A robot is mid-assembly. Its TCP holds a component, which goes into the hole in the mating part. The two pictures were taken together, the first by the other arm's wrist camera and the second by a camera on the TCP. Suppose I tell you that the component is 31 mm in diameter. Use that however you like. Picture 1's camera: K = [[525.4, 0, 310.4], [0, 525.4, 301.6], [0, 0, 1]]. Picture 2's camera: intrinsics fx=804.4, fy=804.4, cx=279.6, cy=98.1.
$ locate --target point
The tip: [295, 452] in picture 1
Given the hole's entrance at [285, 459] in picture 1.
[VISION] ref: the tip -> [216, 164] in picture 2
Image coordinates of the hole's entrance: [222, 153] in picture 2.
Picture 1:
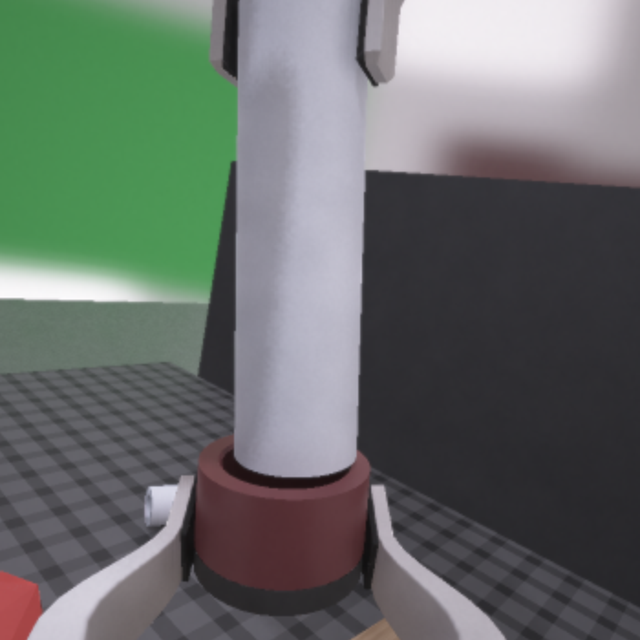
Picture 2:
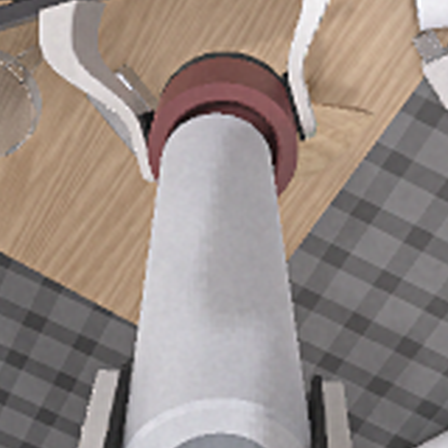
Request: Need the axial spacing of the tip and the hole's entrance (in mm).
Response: 1 mm
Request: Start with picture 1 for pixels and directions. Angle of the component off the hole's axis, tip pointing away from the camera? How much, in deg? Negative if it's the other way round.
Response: -1
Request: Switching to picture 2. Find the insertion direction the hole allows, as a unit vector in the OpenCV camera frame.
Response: [-0.02, -0.38, 0.92]
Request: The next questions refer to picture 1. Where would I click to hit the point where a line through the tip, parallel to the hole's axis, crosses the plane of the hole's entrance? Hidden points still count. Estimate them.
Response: [295, 456]
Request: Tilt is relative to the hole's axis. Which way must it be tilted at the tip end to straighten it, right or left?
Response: left
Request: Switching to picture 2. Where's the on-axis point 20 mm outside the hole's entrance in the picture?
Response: [219, 187]
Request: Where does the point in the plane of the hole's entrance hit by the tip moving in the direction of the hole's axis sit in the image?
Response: [216, 162]
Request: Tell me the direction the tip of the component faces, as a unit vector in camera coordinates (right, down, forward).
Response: [-0.07, -0.38, 0.92]
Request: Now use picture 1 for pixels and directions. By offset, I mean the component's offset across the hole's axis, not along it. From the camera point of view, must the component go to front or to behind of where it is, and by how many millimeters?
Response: To front, 2 mm
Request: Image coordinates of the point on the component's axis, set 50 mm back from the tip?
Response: [299, 255]
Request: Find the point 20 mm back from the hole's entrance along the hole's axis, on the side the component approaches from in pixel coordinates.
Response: [290, 381]
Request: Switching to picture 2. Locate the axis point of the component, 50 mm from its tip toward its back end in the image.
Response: [216, 265]
